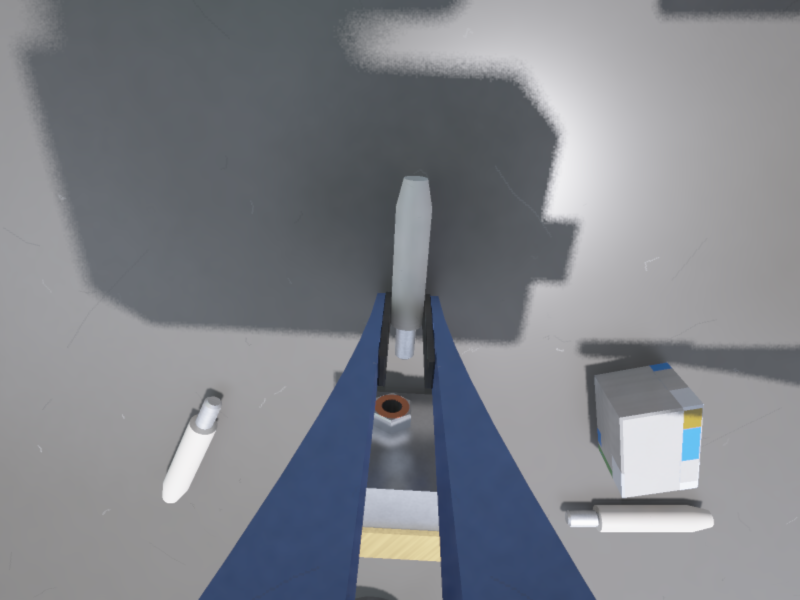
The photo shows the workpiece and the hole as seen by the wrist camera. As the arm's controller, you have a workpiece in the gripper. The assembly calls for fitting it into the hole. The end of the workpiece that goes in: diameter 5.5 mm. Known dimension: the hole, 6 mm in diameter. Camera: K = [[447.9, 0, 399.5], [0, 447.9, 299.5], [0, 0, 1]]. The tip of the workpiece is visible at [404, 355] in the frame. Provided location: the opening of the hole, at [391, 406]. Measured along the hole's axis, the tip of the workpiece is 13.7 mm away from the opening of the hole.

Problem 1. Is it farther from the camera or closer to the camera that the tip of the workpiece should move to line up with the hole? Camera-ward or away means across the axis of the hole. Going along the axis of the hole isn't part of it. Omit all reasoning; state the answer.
Closer
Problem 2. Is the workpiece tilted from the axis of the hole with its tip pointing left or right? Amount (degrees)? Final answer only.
0°
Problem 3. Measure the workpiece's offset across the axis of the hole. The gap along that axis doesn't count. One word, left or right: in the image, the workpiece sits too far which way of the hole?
right
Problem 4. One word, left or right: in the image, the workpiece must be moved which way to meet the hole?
left
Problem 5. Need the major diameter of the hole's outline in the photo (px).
21
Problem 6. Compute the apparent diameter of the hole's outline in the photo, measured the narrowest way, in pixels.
14
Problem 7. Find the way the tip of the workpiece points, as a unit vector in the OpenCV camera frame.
[-0.05, 0.89, 0.46]
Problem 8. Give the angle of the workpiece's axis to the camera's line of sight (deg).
56
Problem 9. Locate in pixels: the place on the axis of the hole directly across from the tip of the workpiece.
[394, 367]
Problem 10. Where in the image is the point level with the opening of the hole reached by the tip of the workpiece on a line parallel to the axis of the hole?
[401, 393]
